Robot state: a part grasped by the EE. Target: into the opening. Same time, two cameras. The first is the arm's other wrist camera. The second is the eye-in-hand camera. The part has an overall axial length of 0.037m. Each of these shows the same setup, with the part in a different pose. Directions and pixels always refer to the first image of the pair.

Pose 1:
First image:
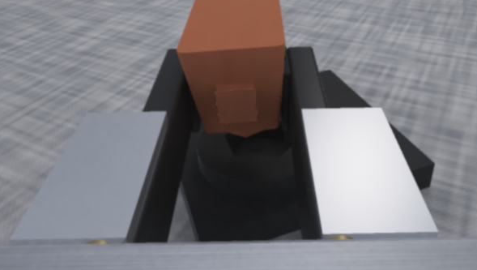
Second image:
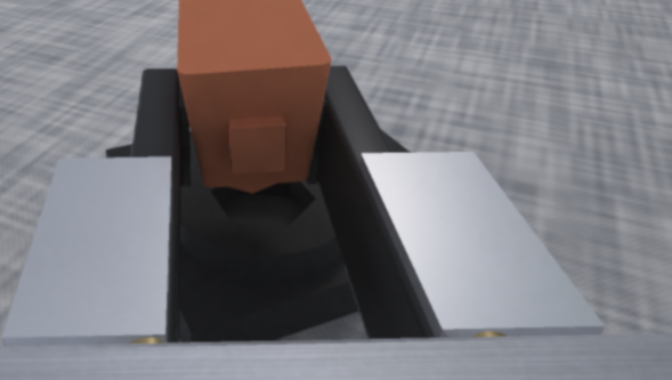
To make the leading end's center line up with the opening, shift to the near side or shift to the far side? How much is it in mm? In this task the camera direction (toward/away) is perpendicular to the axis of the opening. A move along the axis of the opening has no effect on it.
7 mm to the far side
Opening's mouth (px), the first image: (260, 138)
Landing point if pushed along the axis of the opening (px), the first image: (248, 151)
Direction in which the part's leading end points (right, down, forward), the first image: [0.07, 0.87, 0.49]
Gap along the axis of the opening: 14 mm

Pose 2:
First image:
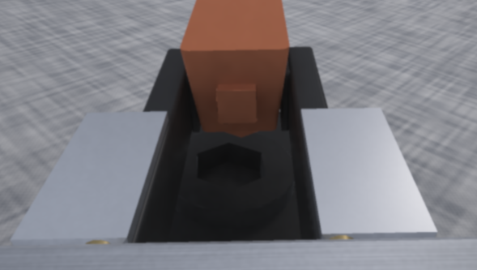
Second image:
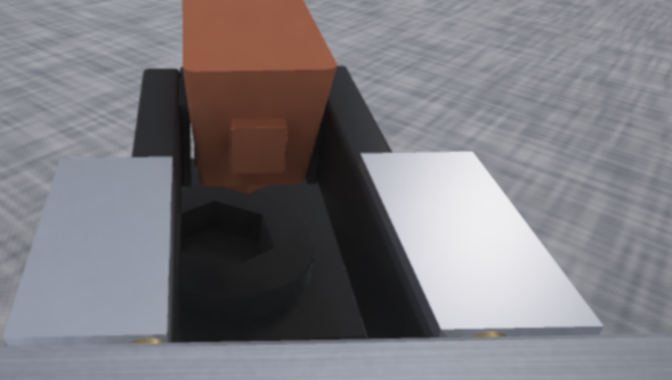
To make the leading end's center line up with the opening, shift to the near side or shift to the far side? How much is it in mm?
0 mm
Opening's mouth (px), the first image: (230, 164)
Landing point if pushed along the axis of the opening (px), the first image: (239, 165)
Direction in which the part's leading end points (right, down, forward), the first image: [0.01, 0.87, 0.50]
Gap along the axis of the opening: 19 mm

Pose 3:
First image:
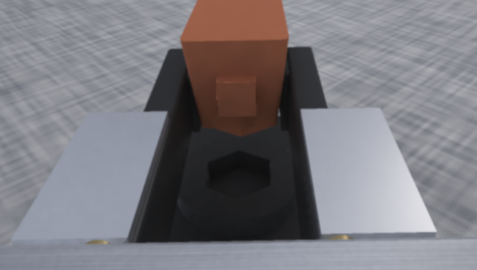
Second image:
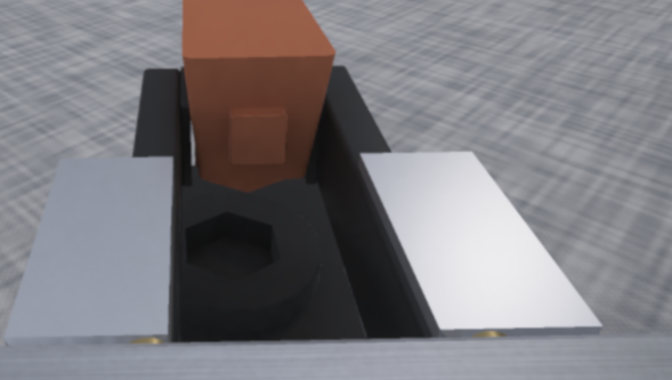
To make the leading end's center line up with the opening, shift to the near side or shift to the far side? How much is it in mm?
4 mm to the far side
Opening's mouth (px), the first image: (238, 173)
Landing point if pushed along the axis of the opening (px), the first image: (244, 179)
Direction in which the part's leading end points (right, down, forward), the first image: [0.02, 0.90, 0.44]
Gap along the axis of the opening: 25 mm
